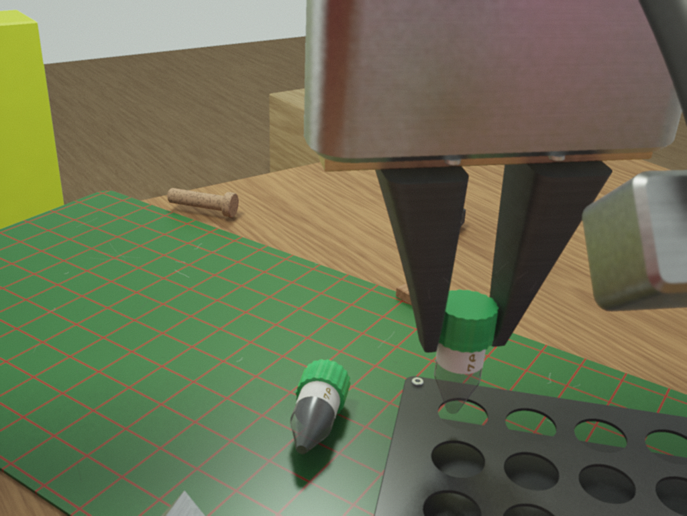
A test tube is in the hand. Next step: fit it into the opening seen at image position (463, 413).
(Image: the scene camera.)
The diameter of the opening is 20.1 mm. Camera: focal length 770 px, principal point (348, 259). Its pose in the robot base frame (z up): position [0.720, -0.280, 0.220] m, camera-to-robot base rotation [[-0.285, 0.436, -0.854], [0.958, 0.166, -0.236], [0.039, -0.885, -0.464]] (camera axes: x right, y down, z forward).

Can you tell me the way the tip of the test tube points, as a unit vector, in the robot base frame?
[0.03, -0.01, -1.00]
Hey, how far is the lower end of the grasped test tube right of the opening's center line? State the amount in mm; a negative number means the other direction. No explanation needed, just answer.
-4.3
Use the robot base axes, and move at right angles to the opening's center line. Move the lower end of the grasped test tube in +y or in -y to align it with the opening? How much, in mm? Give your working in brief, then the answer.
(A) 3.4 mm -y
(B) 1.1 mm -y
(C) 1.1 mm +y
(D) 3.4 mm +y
Move right ≈ 4.3 mm, along [-0.08, 1.00, 0.00]
Move away from the camera ≈ 11.0 mm, along [-1.00, -0.08, 0.00]
y: 4.3 × 1.0 + 11.0 × -0.08 = 3.4 mm
Answer: D
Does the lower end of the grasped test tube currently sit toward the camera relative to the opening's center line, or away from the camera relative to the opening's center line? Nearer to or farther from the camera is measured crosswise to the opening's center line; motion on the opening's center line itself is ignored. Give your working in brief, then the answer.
Tip at (452, 410), opening at (463, 413)
Gap along the axis ≈ 9.2 mm
Pushed straight in, it lands at (449, 429)
Its miss has a component of 17.6 px toward the camera
Scale that way ≈ 1.6 px/mm
Offset = 17.6 / 1.6 = 11.0 mm
Answer: Toward
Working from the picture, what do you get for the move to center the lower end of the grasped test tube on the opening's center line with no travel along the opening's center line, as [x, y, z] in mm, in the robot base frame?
[-11.3, 3.4, 0.0]
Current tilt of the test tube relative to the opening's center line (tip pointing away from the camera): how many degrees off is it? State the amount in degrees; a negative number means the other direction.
-1
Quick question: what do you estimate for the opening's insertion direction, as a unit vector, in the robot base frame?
[0.00, 0.00, -1.00]
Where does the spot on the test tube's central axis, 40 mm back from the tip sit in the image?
(465, 321)
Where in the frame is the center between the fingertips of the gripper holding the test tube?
(461, 344)
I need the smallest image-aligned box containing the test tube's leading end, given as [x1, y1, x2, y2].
[446, 406, 457, 413]
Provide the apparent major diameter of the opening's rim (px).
50 px
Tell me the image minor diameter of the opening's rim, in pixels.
31 px
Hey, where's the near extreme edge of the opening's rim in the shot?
(461, 429)
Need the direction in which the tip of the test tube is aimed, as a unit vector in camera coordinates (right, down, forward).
[-0.06, 0.89, 0.45]
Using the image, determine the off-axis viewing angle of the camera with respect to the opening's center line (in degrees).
52°
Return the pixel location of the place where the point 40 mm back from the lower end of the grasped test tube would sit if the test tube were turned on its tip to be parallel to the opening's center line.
(463, 322)
